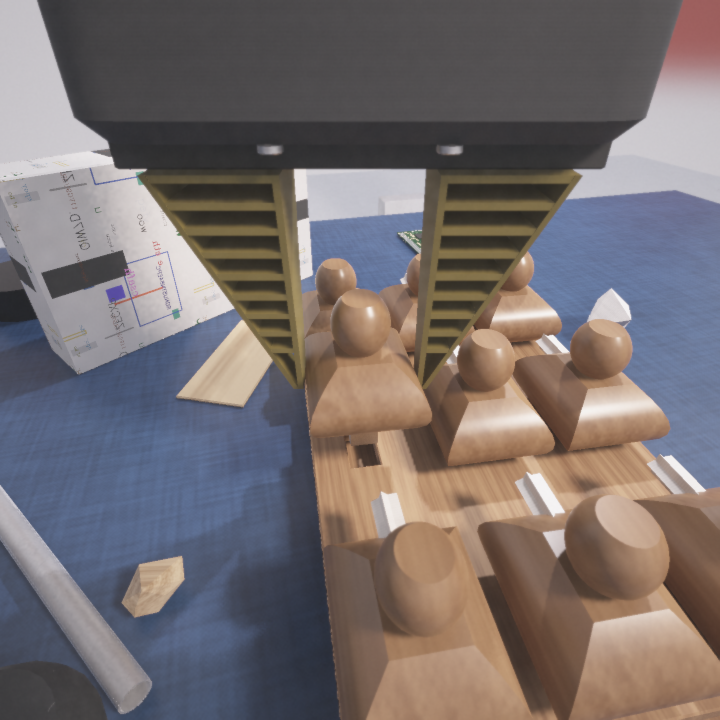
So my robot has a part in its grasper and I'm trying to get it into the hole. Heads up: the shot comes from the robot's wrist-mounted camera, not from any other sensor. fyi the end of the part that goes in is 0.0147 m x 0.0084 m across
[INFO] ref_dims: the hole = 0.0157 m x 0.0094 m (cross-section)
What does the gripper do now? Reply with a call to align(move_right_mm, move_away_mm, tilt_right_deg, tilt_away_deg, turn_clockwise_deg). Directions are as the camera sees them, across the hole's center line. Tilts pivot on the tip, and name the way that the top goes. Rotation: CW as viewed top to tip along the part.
align(0.4, -2.3, 0, 0, -1)
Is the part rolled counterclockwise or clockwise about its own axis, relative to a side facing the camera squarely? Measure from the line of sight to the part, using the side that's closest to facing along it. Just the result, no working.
counterclockwise
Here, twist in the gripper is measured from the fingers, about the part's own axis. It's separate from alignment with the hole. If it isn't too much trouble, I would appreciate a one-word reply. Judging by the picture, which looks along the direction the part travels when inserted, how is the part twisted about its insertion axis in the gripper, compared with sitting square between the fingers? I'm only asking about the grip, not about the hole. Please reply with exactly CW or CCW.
CCW
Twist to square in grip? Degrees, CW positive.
+9°
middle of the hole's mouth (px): (361, 447)
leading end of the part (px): (360, 428)
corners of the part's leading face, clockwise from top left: (345, 415), (369, 413), (376, 443), (351, 446)
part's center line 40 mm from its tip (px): (360, 318)
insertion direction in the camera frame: [0.00, 0.82, 0.57]
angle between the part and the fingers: 0 deg
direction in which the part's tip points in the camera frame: [0.00, 0.82, 0.57]
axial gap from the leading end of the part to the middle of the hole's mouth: 5.8 mm
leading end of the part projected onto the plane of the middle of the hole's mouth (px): (360, 442)
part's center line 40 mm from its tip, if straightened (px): (360, 318)
